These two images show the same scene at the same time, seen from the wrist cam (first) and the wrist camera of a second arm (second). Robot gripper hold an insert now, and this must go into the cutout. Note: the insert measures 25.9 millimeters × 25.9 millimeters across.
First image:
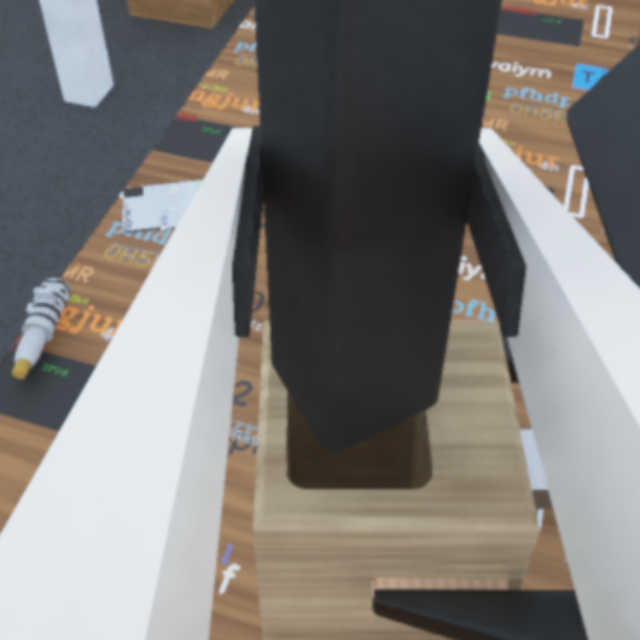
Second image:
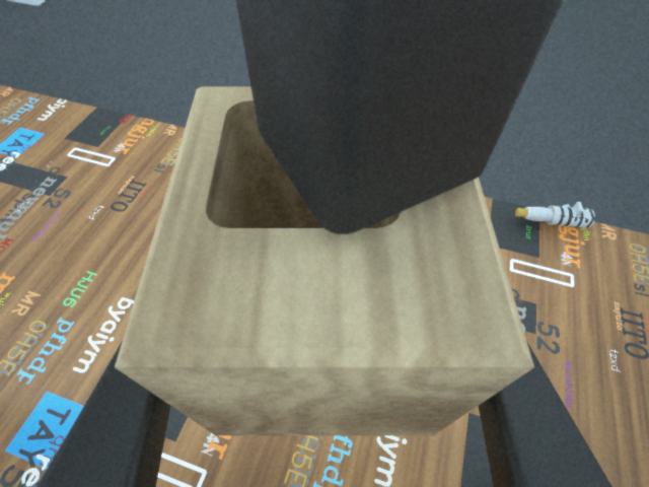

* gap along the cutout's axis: 2 mm
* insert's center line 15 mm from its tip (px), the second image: [378, 43]

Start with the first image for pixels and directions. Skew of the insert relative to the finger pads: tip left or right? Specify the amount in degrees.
0°
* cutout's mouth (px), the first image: [357, 423]
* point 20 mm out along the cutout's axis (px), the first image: [361, 359]
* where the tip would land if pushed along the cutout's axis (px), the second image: [365, 154]

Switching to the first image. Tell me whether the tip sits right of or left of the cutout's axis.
left

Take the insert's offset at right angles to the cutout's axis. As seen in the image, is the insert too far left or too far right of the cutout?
Too far left

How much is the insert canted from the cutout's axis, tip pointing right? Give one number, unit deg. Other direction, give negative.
0

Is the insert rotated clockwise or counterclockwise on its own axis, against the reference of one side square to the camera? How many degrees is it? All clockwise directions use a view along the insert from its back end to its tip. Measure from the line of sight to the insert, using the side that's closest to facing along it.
counterclockwise, 33°

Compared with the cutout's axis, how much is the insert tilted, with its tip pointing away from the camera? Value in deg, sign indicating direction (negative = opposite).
0

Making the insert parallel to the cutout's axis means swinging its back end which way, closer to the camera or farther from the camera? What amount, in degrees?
0°

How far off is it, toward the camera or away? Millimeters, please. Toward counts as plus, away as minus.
-9 mm
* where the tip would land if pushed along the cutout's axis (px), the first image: [353, 383]
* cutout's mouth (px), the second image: [305, 156]
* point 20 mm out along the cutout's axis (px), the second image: [298, 19]

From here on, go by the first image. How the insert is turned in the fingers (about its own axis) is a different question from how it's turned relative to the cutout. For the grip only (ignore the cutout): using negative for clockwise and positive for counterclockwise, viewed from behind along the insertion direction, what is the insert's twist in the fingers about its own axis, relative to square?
28°

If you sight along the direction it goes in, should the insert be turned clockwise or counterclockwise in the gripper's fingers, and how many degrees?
Clockwise, 28 degrees
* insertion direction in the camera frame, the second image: [0.00, 0.56, 0.83]
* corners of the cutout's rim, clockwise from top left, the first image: [288, 365], [421, 365], [435, 489], [285, 489]
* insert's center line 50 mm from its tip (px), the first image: [363, 189]

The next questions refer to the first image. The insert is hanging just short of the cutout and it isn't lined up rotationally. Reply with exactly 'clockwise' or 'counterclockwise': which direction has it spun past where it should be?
counterclockwise

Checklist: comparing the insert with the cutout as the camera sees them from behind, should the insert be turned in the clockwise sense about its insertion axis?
Yes
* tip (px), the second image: [366, 143]
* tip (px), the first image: [353, 376]

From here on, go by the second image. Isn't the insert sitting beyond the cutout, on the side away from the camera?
Yes

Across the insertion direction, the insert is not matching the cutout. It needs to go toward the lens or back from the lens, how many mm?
Toward the lens, 1 mm.
